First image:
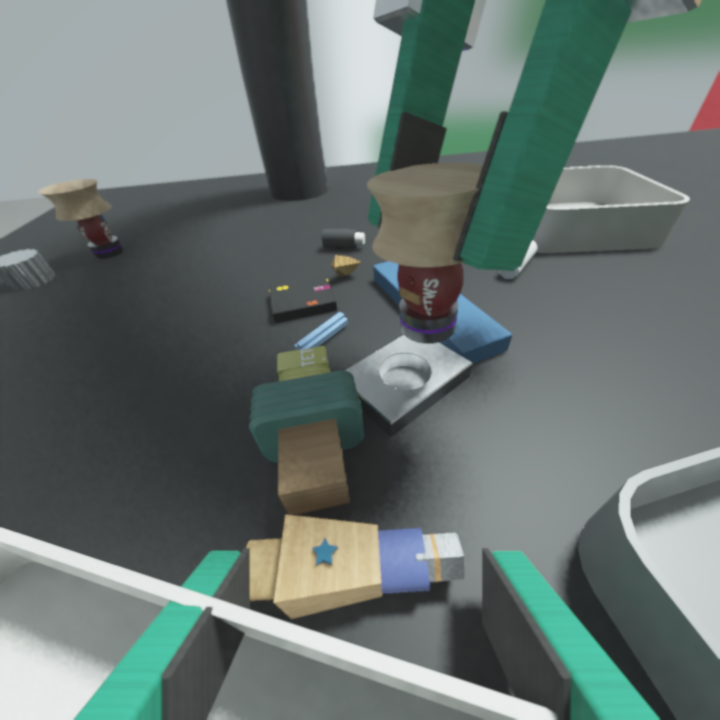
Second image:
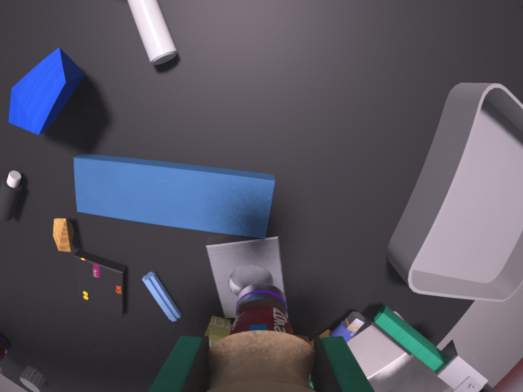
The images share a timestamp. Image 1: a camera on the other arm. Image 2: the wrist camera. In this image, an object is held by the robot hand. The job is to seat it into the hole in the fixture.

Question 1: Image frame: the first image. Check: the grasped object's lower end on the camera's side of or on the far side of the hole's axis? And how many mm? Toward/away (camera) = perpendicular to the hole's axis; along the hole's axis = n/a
1.8 mm to the far side
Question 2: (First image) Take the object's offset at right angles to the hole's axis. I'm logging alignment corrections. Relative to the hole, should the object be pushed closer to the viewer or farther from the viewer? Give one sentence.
It should be pushed closer to the viewer.
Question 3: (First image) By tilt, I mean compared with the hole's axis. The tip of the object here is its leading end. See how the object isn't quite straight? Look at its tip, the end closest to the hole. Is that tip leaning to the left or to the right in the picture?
Right
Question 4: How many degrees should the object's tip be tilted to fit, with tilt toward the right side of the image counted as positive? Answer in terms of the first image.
-3°
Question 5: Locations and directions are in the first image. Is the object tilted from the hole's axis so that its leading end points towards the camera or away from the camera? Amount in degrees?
2° towards
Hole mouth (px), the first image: [405, 370]
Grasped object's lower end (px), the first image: [427, 328]
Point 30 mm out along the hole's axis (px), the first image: [407, 322]
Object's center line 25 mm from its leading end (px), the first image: [429, 277]
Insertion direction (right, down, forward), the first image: [0.06, 0.73, 0.68]
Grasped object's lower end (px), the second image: [261, 300]
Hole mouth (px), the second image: [250, 283]
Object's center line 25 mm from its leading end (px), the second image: [261, 337]
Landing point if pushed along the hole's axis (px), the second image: [259, 272]
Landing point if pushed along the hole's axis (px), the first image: [424, 368]
